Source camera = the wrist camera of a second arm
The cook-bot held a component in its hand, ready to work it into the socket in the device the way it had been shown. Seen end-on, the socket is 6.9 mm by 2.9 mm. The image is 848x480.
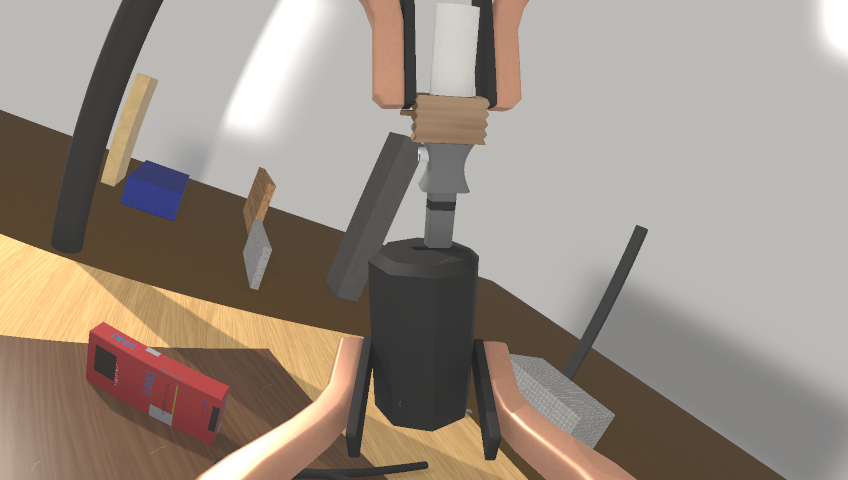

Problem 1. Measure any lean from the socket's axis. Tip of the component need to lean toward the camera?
Yes

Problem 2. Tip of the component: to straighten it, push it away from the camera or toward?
Toward

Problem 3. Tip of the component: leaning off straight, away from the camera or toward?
Away

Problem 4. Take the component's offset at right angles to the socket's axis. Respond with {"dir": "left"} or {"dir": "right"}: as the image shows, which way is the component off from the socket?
{"dir": "right"}

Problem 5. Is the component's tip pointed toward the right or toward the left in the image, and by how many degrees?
Toward the left, 3°

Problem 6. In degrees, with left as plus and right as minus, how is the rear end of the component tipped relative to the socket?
-3°
